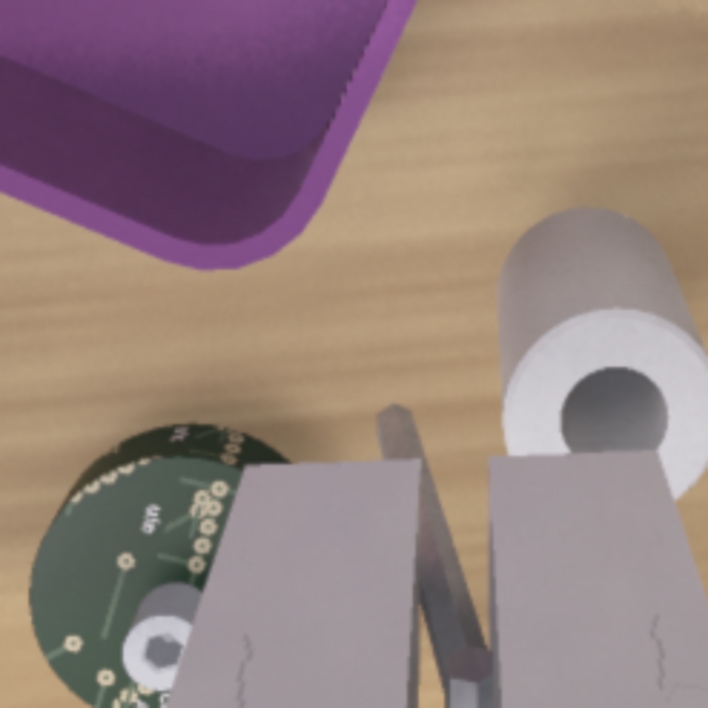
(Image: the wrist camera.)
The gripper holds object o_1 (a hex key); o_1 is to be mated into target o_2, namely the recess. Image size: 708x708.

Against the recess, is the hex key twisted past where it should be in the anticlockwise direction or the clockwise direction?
anticlockwise
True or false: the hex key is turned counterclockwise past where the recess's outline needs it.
True
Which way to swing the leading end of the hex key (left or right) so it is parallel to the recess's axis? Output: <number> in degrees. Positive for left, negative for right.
-11
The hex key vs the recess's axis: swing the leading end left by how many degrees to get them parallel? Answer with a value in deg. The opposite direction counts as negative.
-11
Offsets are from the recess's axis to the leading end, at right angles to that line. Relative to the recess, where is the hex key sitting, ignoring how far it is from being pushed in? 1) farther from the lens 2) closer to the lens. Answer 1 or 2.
2
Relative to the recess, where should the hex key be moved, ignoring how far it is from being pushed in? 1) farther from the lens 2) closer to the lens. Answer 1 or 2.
1
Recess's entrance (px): [163, 653]
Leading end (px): [393, 420]
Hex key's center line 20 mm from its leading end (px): [426, 533]
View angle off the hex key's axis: 28°
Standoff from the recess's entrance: 14.1 mm
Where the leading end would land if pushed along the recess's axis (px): [401, 357]
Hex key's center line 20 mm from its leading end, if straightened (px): [378, 538]
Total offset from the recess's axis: 43.0 mm
